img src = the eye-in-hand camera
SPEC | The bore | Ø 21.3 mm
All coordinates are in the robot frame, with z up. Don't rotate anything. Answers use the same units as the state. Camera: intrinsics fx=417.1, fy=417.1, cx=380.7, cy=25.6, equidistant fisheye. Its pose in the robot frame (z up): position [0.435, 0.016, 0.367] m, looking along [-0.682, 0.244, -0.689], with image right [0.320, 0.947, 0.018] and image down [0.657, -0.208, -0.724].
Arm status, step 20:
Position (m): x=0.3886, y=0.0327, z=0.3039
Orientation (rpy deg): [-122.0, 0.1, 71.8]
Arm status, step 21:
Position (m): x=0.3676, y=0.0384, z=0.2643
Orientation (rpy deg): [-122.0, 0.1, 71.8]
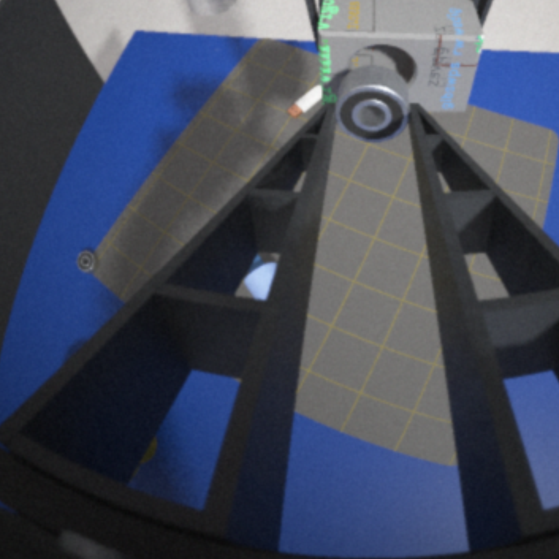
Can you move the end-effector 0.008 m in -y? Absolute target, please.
x=0.3676, y=0.0304, z=0.2643
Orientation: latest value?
[-122.0, 0.1, 71.8]
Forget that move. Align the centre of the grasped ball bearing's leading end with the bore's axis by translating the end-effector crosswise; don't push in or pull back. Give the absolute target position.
x=0.3685, y=0.0406, z=0.2631
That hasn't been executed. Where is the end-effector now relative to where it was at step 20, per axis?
x=-0.0210, y=0.0057, z=-0.0396
